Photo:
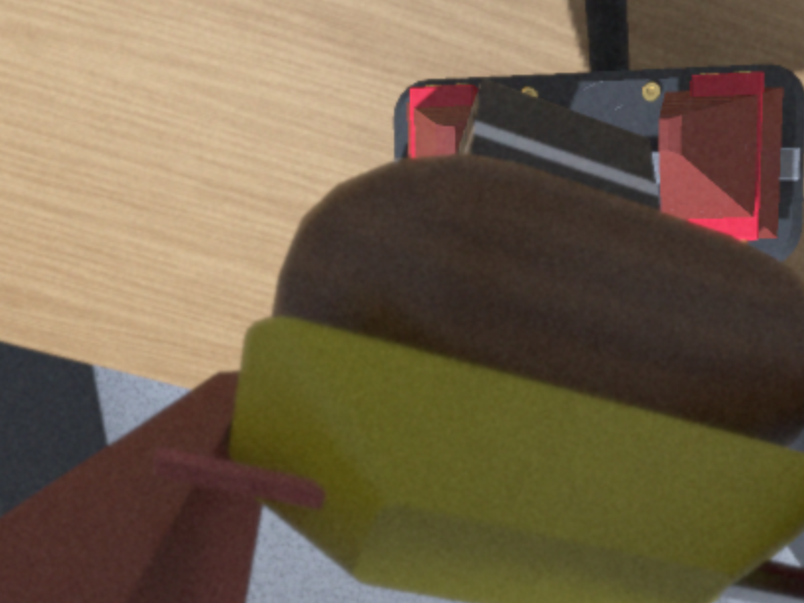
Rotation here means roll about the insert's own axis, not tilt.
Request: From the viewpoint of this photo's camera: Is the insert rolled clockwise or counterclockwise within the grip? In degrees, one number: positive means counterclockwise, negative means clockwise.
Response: -21
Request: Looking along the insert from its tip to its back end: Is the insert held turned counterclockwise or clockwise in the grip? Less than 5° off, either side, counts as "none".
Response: counterclockwise
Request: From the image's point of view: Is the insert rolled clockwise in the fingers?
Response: yes
